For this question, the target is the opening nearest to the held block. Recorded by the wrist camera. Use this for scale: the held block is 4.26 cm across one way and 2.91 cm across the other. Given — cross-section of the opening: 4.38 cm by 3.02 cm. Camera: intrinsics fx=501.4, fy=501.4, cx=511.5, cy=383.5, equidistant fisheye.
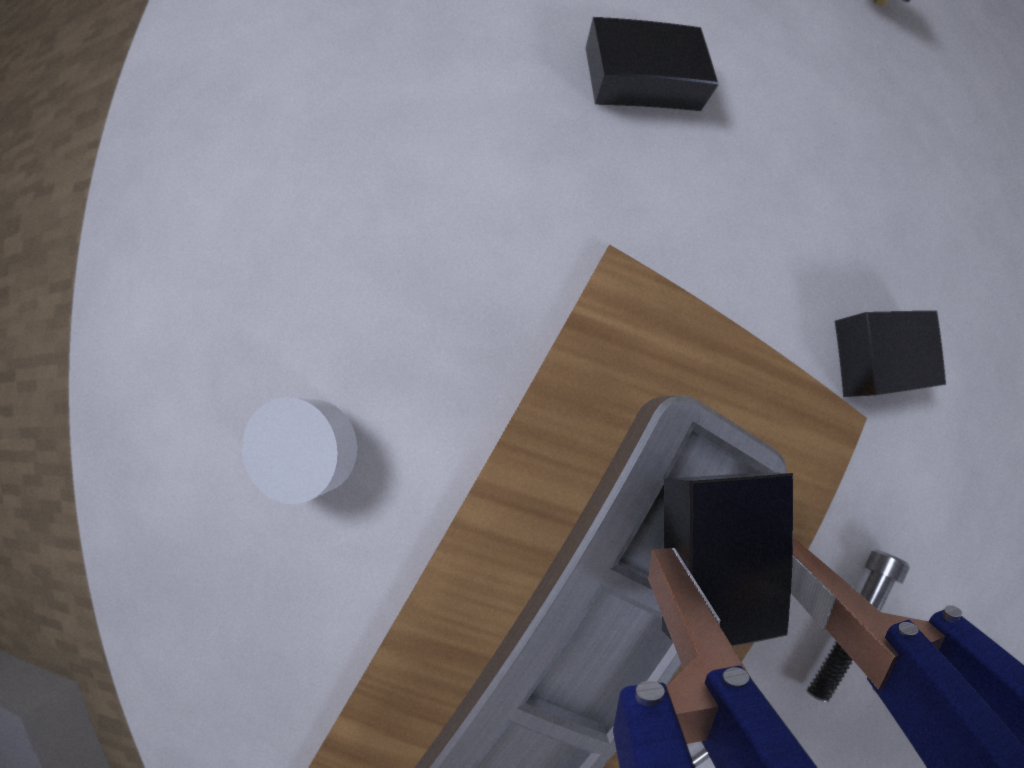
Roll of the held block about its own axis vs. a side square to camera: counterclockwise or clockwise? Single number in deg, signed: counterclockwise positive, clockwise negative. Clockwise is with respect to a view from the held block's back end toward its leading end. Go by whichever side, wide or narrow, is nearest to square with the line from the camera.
25
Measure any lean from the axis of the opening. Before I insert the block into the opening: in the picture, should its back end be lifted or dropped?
Dropped
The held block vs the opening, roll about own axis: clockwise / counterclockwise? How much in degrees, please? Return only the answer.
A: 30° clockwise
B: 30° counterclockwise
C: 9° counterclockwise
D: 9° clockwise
B
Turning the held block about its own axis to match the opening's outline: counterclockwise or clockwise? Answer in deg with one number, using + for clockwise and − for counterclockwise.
30
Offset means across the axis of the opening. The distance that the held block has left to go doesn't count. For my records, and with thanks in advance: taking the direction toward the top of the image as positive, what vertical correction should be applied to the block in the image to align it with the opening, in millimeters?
+7.0 mm
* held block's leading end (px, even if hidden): x=711, y=551
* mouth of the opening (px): x=699, y=521
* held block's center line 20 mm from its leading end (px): x=744, y=564
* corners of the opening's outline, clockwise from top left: x=695, y=430, x=771, y=477, x=701, y=605, x=619, y=565
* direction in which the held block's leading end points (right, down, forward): [-0.02, 0.15, 0.99]
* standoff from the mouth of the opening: 0.0077 m
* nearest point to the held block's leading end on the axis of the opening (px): x=710, y=527
